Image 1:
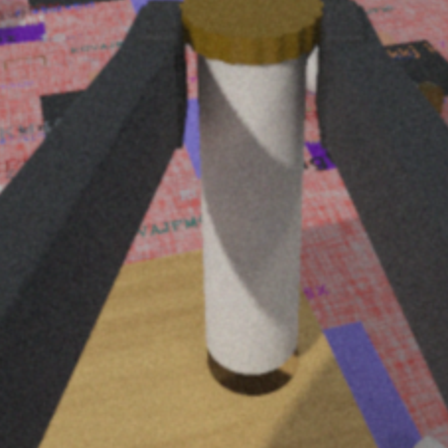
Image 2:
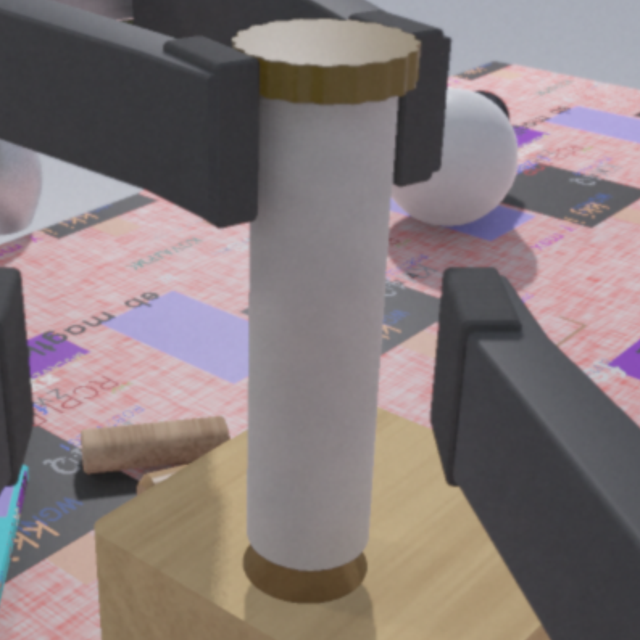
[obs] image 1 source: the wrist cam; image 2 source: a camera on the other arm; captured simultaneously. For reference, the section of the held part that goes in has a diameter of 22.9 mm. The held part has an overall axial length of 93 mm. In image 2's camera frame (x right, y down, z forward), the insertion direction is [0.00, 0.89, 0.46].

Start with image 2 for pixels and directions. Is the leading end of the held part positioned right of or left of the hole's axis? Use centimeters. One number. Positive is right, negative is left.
0.03

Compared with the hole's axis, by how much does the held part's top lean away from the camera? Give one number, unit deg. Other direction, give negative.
0

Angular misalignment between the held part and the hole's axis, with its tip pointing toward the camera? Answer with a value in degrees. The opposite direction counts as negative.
0

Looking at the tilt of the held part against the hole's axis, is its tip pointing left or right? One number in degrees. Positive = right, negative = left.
0
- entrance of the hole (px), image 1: (253, 356)
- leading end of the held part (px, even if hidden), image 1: (251, 338)
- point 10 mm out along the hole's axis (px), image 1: (253, 328)
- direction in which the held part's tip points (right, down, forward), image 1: [0.00, 0.88, 0.47]
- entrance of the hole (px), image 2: (304, 562)
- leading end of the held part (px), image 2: (307, 535)
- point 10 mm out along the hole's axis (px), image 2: (306, 519)
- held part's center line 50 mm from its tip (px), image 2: (316, 295)
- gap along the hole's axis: 0.63 cm
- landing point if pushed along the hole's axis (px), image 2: (306, 562)
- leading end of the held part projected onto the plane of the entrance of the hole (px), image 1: (251, 356)

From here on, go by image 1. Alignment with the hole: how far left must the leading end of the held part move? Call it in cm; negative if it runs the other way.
-0.03

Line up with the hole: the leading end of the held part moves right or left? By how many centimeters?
right, 0.03 cm
